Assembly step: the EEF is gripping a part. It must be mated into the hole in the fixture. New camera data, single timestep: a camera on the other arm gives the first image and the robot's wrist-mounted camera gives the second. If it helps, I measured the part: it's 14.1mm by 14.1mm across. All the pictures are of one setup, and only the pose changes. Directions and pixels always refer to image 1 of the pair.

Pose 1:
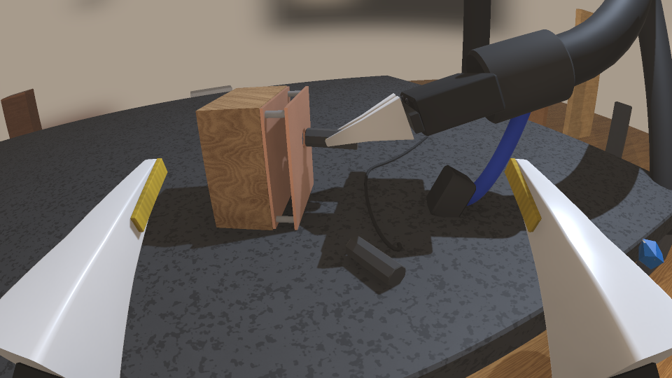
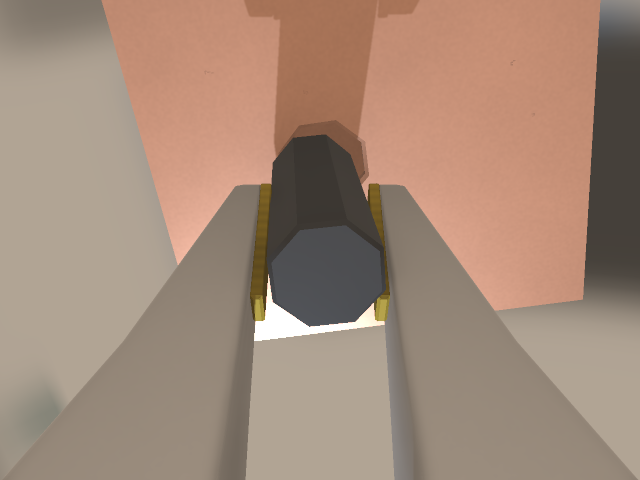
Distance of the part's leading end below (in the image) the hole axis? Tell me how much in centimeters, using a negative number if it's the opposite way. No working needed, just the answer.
-0.1

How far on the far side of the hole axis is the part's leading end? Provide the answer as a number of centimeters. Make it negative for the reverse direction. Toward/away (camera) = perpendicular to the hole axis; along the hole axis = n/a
0.2

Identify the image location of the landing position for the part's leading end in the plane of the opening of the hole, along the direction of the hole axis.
(304, 137)

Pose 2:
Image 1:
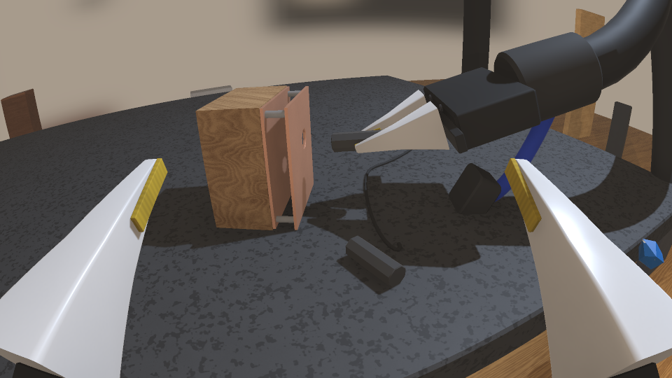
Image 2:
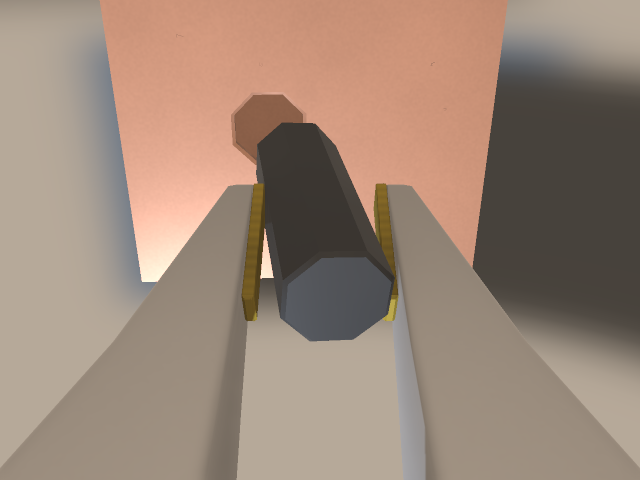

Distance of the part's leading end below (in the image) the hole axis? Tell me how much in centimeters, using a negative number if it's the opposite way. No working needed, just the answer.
0.3

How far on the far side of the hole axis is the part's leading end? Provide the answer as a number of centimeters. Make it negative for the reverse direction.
-0.4

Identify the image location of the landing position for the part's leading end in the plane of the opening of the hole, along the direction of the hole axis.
(303, 142)

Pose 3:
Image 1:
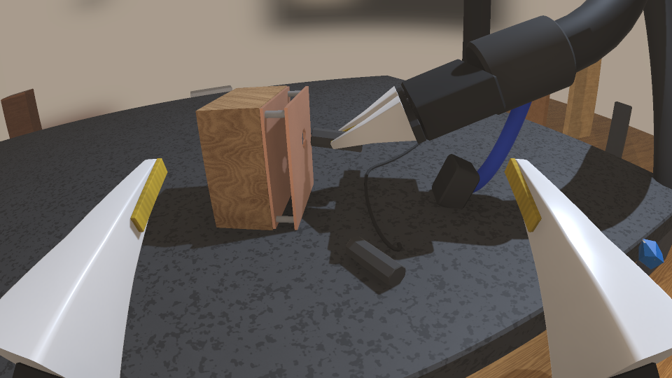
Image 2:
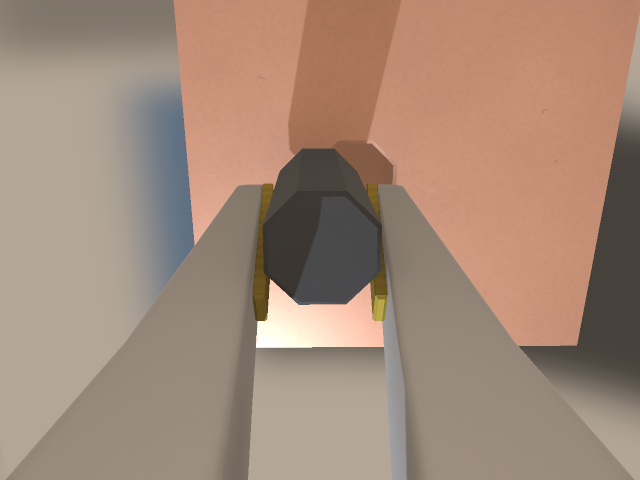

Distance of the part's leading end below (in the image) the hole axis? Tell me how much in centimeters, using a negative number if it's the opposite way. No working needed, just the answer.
-0.1

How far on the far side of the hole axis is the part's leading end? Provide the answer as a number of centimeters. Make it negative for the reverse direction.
0.7

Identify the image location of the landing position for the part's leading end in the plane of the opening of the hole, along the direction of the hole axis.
(305, 136)
